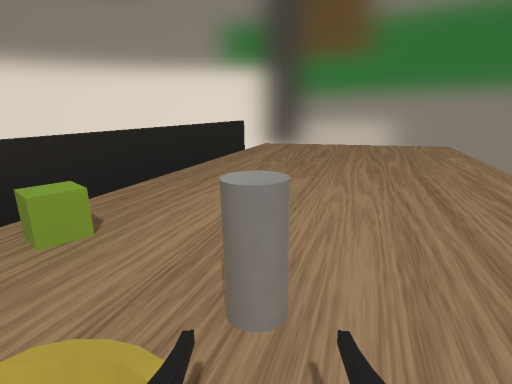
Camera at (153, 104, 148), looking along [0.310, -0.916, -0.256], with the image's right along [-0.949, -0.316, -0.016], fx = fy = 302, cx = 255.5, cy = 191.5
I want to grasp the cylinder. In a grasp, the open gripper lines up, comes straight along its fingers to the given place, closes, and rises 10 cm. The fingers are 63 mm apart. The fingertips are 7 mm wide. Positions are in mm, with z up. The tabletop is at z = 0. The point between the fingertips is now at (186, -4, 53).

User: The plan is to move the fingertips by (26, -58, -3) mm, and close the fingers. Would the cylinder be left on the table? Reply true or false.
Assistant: true
